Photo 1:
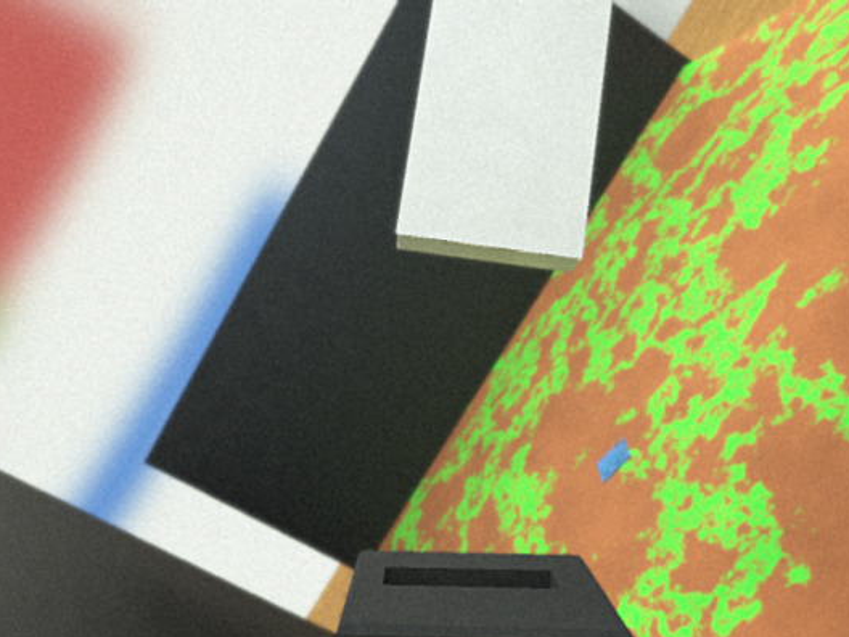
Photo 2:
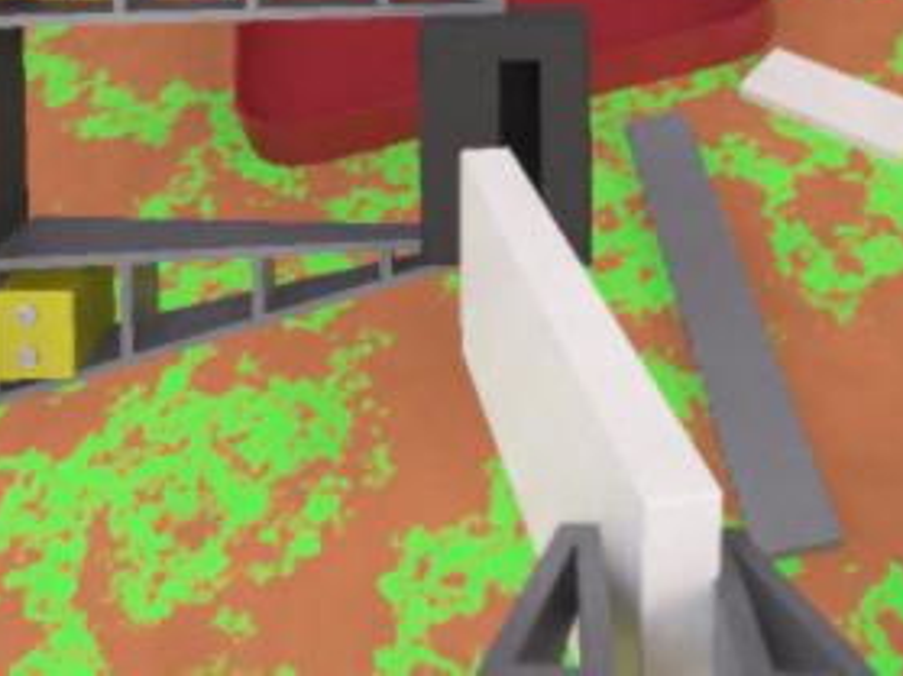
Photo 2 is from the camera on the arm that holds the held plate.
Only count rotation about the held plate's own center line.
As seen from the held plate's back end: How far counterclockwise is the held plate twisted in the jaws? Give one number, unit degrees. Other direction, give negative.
-1
